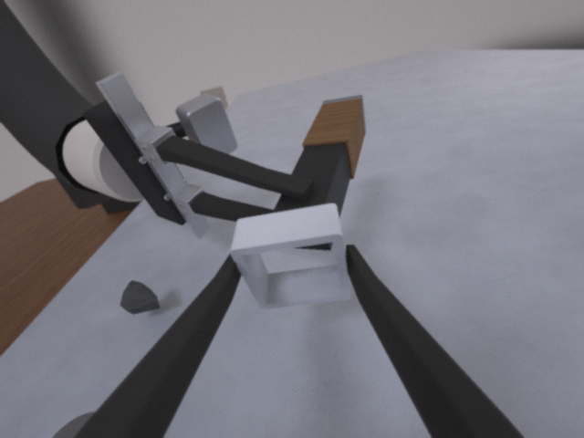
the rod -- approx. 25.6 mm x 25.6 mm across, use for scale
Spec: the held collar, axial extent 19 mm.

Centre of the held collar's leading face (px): [295, 245]
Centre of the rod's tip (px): [301, 232]
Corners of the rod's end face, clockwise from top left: [271, 214], [321, 214], [330, 250], [285, 247]
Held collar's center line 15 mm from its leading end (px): [295, 270]
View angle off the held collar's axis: 47°
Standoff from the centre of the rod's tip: 10.0 mm
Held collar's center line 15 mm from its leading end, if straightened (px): [285, 271]
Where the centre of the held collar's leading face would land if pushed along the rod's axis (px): [300, 230]

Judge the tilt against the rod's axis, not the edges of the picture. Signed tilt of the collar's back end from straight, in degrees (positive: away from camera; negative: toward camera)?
-10°

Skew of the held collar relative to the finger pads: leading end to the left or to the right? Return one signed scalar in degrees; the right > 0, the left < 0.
0

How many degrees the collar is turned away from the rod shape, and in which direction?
3° clockwise

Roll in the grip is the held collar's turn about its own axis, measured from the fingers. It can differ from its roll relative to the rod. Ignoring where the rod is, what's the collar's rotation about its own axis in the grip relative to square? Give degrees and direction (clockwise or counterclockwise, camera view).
12° counterclockwise

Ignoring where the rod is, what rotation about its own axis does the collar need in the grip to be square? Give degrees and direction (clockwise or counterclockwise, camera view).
12° clockwise

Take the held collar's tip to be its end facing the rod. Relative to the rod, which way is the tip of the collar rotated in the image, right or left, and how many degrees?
Left, 16 degrees

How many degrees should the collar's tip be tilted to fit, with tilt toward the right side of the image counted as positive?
16°

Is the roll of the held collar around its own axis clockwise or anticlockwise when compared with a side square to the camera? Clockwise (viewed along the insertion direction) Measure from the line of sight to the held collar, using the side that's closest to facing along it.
Anticlockwise
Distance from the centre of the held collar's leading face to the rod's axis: 1.9 mm
